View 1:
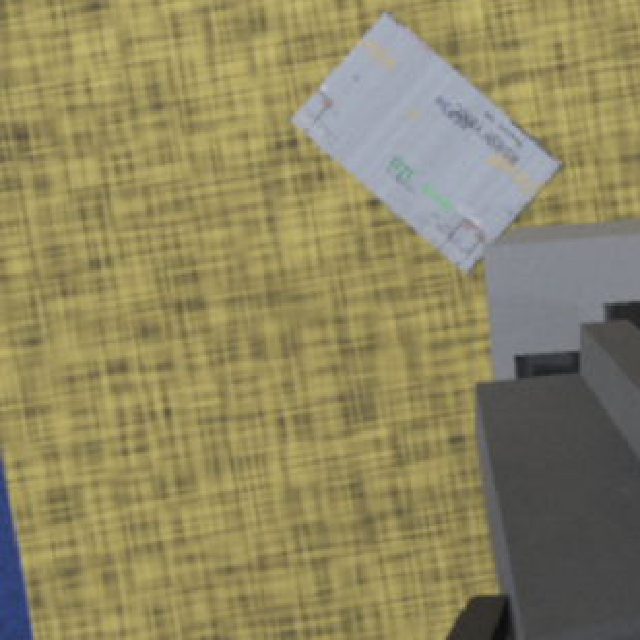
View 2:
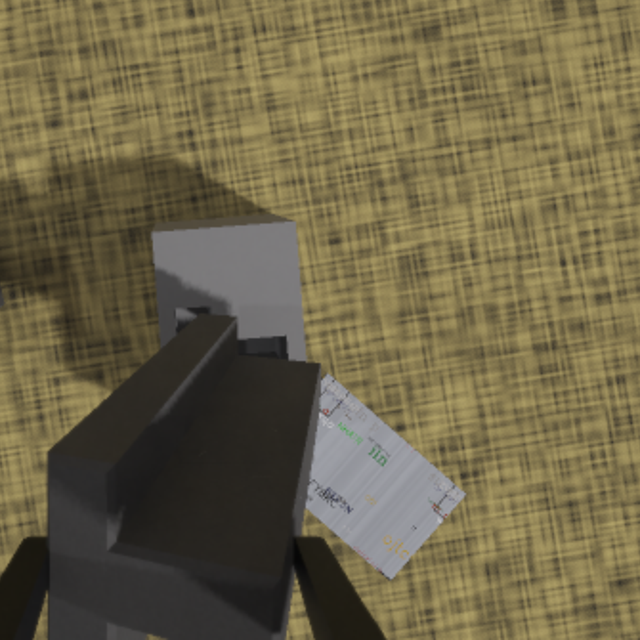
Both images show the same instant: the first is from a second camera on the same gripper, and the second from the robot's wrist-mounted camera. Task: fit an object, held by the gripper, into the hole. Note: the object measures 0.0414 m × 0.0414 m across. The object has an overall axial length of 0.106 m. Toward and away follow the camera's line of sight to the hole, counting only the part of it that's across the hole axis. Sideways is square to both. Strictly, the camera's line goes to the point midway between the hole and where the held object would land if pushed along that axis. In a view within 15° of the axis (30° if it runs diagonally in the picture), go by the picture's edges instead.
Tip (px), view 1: [552, 400]
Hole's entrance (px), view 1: [585, 374]
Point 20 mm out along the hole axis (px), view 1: [577, 398]
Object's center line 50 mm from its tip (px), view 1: [592, 480]
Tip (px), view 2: [258, 376]
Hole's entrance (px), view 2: [233, 359]
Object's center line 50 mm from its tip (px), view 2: [227, 443]
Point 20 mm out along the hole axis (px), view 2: [239, 378]
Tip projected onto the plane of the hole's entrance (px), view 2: [250, 358]
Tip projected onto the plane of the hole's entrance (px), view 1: [563, 376]
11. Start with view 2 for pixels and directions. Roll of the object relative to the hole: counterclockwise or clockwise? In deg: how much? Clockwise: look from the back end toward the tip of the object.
Clockwise, 4°
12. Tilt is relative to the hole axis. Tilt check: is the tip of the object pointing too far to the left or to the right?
right
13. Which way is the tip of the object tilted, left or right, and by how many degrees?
Right, 17 degrees
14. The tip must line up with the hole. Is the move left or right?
Left
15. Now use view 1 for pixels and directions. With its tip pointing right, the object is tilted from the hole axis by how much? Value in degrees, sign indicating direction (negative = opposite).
-17
